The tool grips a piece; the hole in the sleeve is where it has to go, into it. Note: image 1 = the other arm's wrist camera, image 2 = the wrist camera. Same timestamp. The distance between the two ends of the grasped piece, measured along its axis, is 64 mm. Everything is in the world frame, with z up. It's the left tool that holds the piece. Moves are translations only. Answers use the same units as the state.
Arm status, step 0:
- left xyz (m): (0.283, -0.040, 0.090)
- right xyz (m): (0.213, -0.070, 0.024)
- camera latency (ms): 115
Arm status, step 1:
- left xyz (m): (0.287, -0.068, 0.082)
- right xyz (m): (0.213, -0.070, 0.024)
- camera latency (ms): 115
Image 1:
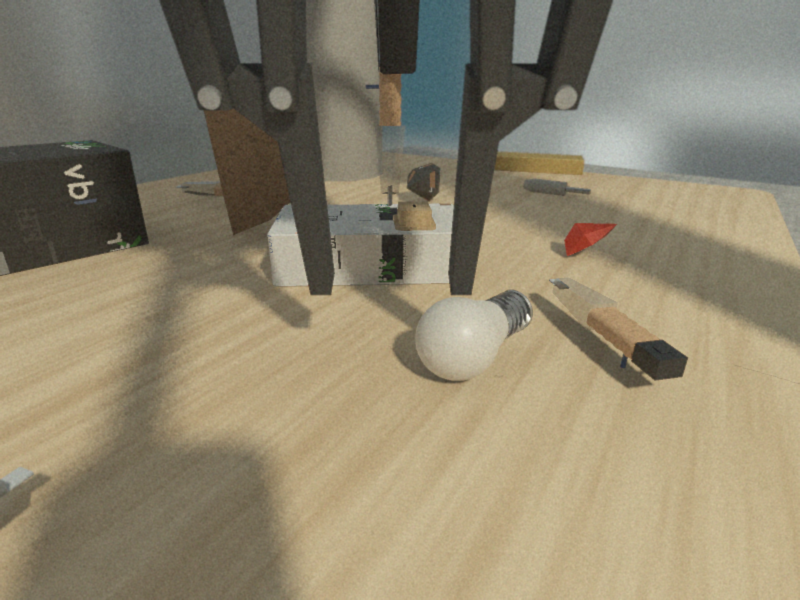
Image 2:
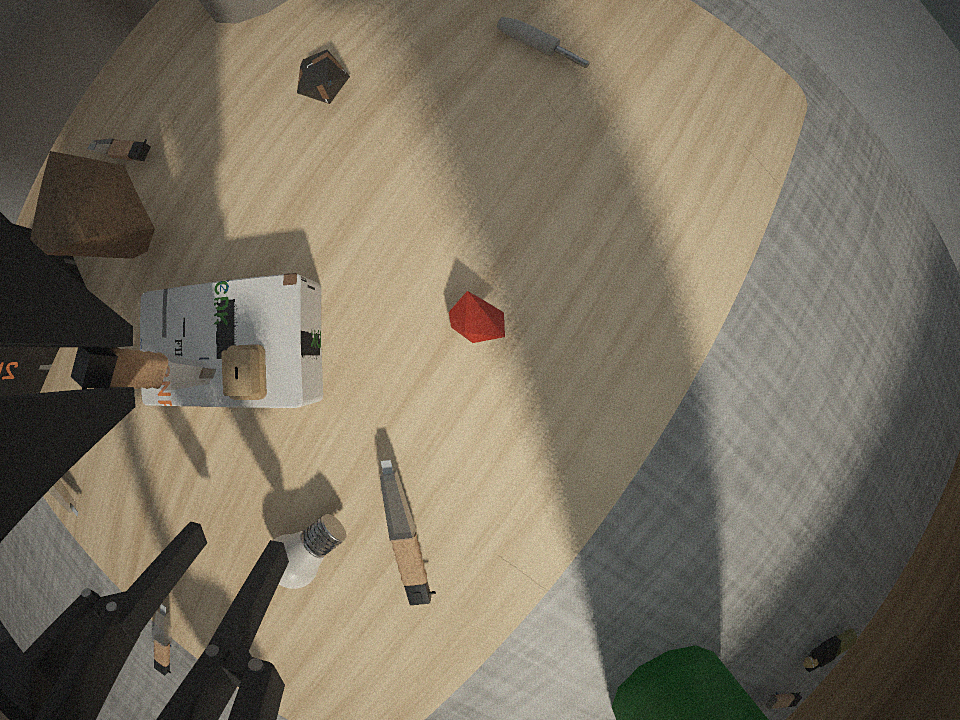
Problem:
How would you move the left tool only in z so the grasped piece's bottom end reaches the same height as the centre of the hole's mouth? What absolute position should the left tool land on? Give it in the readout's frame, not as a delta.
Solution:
(0.287, -0.068, 0.082)
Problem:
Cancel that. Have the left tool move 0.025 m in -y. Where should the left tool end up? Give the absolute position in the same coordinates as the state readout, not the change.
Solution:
(0.287, -0.093, 0.082)
